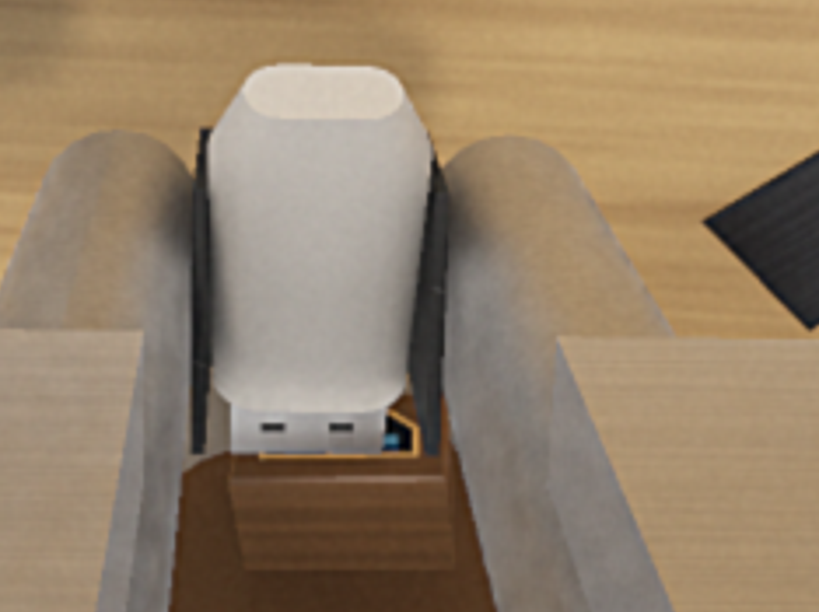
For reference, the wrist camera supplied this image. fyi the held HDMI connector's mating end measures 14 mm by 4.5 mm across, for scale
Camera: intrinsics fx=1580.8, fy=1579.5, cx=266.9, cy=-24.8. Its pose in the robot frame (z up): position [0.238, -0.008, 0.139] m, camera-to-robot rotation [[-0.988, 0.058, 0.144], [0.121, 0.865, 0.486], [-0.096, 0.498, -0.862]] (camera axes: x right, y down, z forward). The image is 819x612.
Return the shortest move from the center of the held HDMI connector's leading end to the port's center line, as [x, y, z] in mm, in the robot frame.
[-2.1, 0.0, -6.6]
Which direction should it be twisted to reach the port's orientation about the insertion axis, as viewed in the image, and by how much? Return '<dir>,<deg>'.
clockwise,5
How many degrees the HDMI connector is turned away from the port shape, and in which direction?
5° counterclockwise
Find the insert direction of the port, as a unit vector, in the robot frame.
[0.00, 1.00, 0.00]
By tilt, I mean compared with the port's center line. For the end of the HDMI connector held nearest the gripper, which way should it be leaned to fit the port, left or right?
left
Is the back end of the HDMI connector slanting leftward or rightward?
It slants rightward.
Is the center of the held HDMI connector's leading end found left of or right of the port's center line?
left
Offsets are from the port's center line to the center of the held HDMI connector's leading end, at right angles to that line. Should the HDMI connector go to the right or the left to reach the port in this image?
The right
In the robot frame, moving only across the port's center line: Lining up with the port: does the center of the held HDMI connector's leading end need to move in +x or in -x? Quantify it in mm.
-x, 2.1 mm
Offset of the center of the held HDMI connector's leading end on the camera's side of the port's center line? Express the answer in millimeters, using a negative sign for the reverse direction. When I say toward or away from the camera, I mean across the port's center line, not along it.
6.1
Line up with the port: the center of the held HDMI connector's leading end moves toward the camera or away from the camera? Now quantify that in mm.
away, 6.1 mm
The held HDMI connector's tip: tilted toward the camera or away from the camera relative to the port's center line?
away
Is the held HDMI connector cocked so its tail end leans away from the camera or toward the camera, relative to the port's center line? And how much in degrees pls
toward, 11°
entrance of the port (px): (339, 434)
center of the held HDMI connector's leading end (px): (305, 434)
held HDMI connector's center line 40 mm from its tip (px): (321, 129)
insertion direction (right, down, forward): [0.12, 0.87, 0.49]
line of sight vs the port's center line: 45°
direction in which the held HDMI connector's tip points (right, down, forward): [-0.02, 0.77, 0.63]
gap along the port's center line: 6.9 mm
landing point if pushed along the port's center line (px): (313, 486)
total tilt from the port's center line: 13°
